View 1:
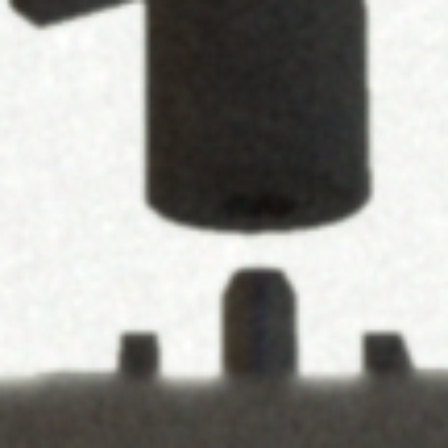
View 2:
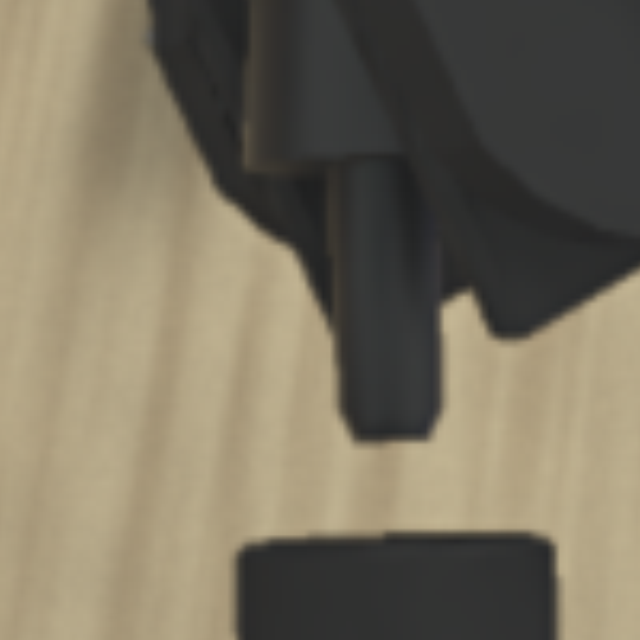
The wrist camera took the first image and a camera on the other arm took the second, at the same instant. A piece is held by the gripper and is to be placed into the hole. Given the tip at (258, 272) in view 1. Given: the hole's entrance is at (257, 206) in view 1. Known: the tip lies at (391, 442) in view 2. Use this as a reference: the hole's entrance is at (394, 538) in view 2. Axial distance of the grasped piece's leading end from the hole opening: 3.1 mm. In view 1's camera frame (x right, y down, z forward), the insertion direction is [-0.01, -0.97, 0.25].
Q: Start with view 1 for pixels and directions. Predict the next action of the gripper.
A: It's lined up and straight, so push it straight in.

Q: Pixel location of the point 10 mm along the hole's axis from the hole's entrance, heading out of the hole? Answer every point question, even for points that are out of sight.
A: (261, 423)

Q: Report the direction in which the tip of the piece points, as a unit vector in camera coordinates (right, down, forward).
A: [-0.01, -0.97, 0.25]

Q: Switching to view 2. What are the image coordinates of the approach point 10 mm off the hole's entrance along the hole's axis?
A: (385, 230)

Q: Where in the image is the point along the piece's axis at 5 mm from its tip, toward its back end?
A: (386, 288)

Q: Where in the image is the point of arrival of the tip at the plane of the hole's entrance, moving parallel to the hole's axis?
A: (394, 538)

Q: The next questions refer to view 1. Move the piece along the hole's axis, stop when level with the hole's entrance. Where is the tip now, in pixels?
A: (257, 206)
